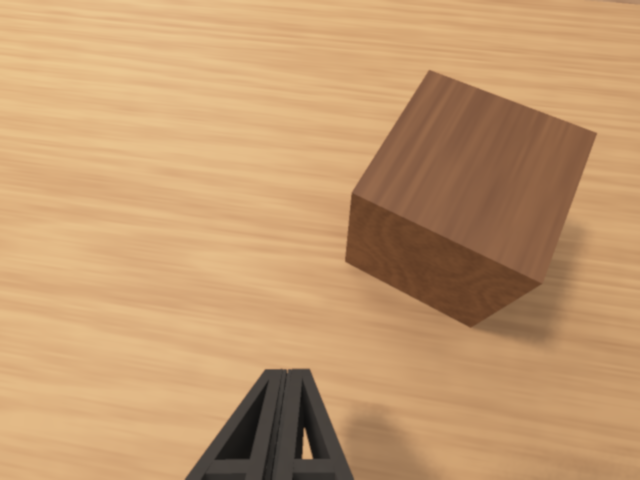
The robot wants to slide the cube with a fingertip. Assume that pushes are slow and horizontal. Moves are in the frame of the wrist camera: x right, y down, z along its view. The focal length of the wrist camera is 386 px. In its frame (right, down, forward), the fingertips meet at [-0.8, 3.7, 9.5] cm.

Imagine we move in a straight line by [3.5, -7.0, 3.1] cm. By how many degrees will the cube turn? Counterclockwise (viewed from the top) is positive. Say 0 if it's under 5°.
-40

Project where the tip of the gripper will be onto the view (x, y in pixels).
[403, 140]

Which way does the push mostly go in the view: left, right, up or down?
up

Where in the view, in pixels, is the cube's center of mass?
[451, 207]

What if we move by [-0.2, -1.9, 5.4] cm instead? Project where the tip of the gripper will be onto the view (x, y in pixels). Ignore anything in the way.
[295, 288]

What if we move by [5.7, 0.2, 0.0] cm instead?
[519, 401]

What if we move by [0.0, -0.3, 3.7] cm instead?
[297, 339]

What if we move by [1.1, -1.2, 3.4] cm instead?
[330, 316]

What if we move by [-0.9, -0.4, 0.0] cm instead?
[252, 375]

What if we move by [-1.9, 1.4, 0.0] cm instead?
[210, 450]
